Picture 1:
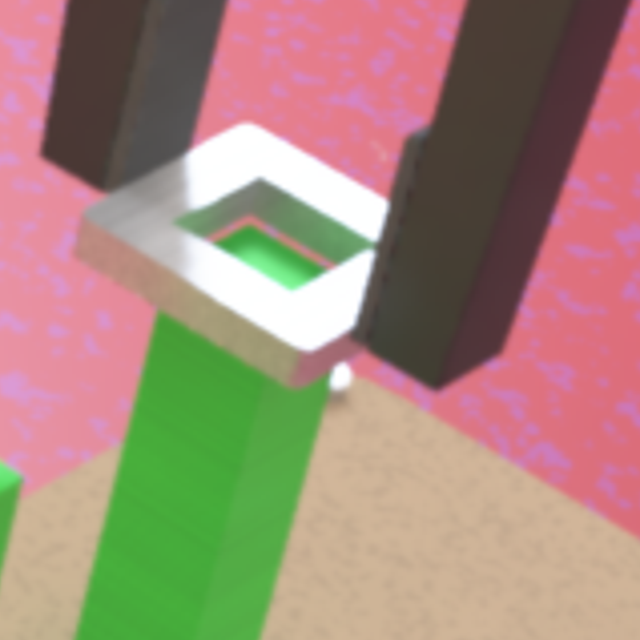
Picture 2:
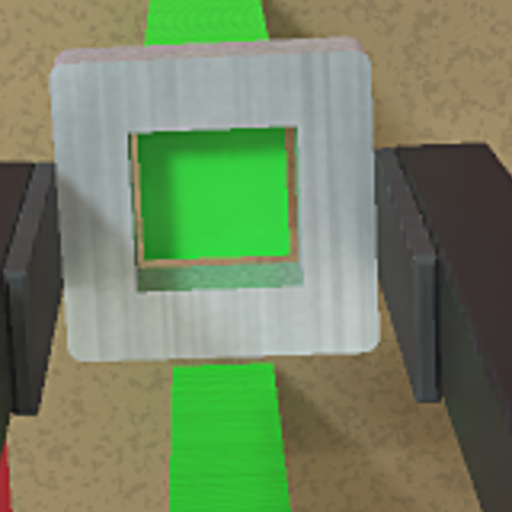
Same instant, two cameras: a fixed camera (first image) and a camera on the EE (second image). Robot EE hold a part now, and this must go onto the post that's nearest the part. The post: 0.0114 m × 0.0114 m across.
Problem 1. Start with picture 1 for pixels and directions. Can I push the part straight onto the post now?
Yes. It's lined up and straight, so guide it straight on.
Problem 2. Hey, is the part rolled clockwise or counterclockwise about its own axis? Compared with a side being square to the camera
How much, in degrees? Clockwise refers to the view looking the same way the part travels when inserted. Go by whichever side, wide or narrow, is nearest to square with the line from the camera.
29° clockwise
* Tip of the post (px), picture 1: x=263, y=276
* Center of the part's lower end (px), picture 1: x=264, y=275
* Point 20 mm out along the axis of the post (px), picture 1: x=317, y=73
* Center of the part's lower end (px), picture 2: x=215, y=189
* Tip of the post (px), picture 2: x=213, y=188
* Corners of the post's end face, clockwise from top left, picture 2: x=135, y=121, x=284, y=114, x=289, y=255, x=144, y=260
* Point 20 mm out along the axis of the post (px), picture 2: x=218, y=303
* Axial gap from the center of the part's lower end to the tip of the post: 0 mm
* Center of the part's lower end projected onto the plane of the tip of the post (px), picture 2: x=215, y=188
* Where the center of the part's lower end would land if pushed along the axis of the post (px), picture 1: x=264, y=277
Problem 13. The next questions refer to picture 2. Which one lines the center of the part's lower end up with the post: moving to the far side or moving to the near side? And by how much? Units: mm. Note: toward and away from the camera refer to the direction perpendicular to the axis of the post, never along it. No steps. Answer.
0 mm
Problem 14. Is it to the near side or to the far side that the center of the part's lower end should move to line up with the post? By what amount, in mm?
0 mm
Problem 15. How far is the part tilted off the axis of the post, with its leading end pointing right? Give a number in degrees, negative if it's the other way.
0
